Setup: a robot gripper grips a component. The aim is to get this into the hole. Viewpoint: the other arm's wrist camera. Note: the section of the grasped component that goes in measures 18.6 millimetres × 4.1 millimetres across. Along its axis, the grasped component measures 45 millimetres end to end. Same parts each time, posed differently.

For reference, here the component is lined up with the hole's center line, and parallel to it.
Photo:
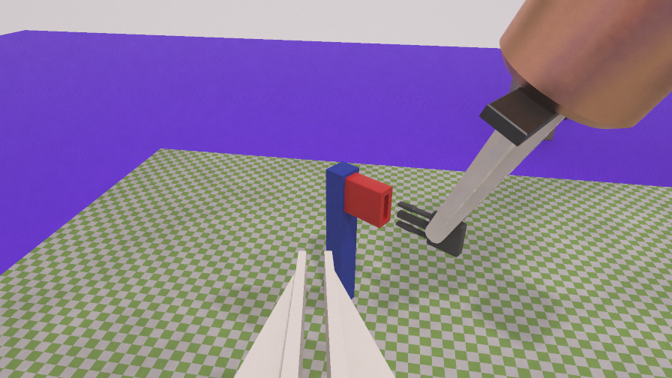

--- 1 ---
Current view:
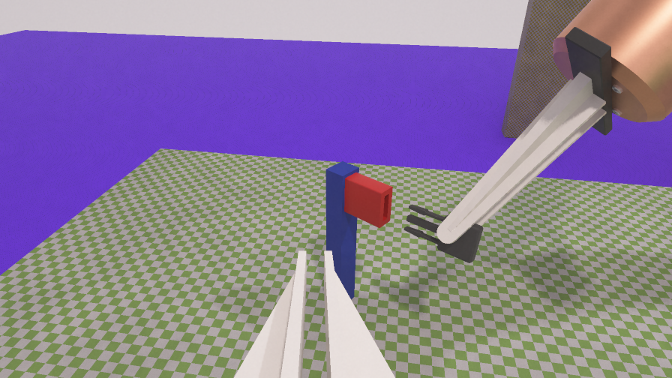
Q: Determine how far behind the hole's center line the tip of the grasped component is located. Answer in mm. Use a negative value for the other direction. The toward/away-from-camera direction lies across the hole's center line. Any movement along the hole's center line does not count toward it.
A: -7
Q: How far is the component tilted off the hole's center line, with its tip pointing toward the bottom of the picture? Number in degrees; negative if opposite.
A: 1
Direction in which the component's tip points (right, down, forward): [-0.77, -0.32, 0.55]

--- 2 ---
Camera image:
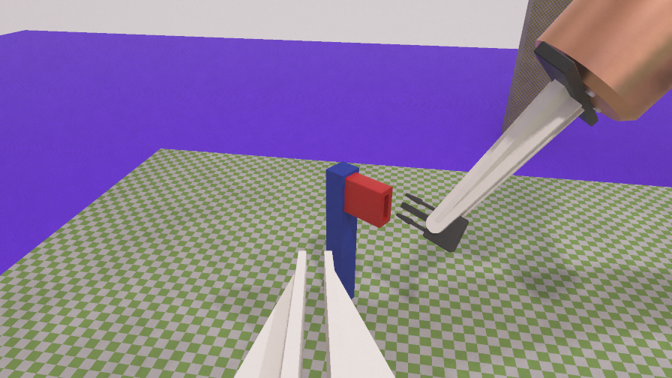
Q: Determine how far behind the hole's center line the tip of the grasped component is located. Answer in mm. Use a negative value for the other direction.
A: 9
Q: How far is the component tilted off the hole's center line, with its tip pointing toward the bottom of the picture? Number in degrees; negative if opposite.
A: -6
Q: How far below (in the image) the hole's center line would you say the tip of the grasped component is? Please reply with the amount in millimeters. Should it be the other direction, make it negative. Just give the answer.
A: -6
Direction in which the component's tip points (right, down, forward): [-0.69, -0.42, 0.59]

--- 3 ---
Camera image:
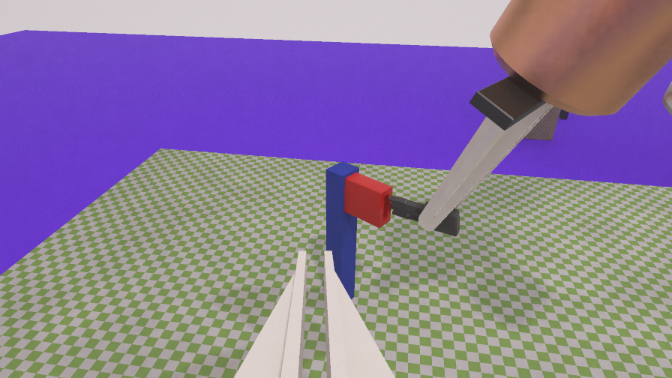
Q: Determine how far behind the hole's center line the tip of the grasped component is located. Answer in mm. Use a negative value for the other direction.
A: 4
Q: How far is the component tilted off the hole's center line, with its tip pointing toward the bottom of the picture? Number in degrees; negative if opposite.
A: 7
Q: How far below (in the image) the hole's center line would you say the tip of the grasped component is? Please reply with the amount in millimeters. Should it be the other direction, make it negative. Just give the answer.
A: -3
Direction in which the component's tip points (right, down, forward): [-0.85, -0.24, 0.46]

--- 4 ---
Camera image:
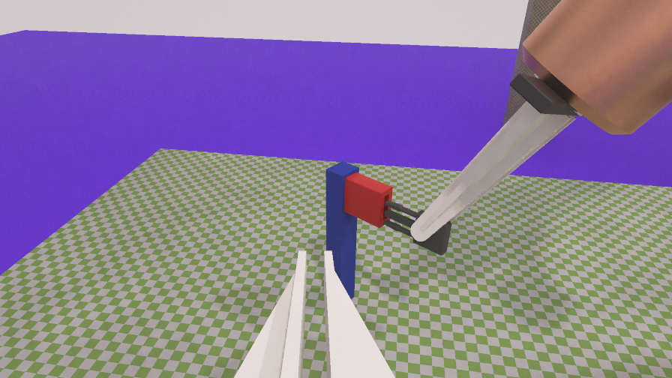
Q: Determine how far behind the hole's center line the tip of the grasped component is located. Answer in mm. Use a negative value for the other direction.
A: 1
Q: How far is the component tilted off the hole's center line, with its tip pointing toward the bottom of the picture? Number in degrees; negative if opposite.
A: 0
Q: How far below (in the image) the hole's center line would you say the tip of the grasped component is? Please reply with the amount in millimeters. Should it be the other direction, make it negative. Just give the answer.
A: 3
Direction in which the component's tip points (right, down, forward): [-0.75, -0.33, 0.58]
